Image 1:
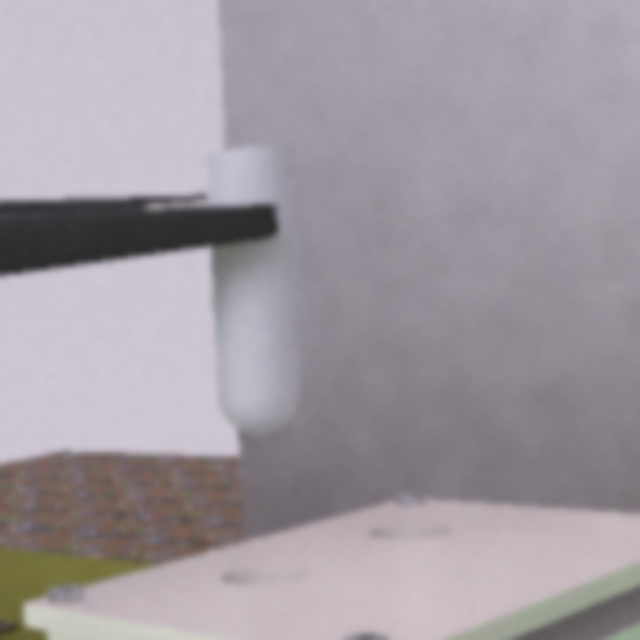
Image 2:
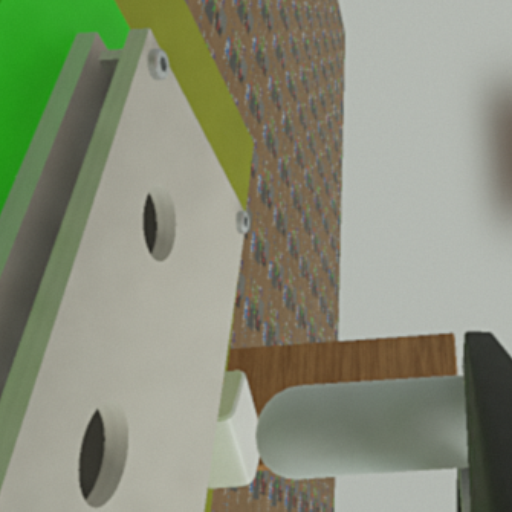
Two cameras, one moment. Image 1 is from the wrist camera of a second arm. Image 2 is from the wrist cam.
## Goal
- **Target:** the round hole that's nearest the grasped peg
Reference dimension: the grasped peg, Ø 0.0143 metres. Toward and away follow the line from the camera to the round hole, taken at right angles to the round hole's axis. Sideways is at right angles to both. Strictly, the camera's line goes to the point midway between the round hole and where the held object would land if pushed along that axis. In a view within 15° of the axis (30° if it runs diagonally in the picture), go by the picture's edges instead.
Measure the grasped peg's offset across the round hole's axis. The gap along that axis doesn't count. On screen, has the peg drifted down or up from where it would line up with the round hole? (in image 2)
Up

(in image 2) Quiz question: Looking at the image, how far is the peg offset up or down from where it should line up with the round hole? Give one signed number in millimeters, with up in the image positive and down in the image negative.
+1.1 mm

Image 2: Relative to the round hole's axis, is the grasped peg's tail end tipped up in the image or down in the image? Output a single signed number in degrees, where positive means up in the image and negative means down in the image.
0
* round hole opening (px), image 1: (265, 575)
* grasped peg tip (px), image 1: (260, 433)
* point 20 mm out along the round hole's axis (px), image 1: (260, 465)
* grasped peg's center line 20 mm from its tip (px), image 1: (255, 317)
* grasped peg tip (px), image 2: (257, 433)
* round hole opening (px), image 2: (105, 452)
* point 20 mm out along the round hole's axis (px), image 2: (224, 443)
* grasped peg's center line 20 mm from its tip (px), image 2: (376, 426)
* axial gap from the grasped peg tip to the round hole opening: 25.7 mm
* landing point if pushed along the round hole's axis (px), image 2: (105, 445)
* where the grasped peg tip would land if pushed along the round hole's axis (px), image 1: (265, 574)

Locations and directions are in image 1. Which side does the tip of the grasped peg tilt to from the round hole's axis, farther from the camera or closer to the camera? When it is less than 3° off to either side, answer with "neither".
neither

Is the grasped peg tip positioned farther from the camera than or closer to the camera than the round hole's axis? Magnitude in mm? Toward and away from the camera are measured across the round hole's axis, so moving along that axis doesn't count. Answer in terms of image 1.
1.2 mm farther

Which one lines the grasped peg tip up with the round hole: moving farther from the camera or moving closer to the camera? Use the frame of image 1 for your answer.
closer
